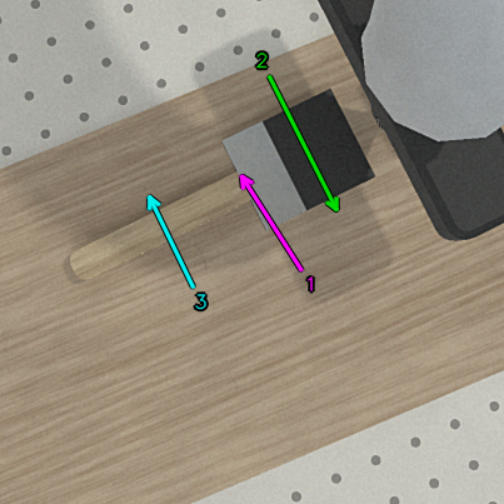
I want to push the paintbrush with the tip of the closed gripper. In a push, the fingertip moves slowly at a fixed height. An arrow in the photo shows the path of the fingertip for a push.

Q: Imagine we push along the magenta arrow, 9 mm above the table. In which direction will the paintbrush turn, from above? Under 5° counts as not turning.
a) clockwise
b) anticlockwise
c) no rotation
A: c

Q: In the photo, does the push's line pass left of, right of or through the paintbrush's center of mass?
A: Through it

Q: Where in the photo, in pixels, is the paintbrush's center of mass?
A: (248, 184)

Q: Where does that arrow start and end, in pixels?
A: From (301, 269) to (242, 176)
